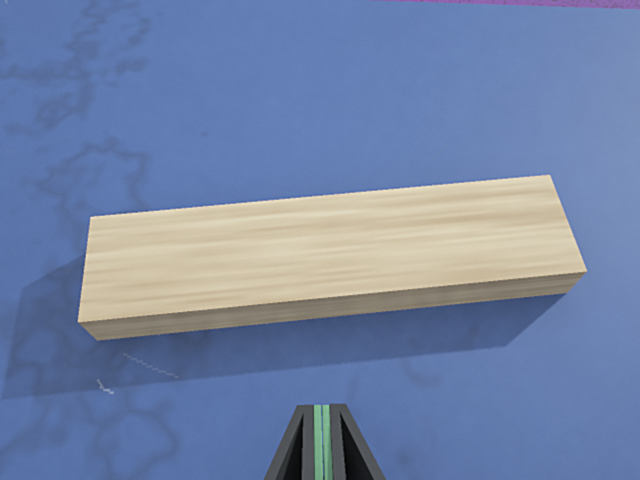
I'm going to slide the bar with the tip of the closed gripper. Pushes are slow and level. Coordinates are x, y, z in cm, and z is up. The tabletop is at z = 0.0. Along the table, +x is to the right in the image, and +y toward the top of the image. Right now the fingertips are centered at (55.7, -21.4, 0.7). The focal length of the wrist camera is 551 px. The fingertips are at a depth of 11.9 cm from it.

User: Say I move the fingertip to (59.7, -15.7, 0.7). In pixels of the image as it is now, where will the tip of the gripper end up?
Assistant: (470, 214)

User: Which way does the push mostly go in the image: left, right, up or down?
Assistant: up

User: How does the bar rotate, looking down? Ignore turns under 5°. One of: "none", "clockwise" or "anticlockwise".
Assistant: anticlockwise
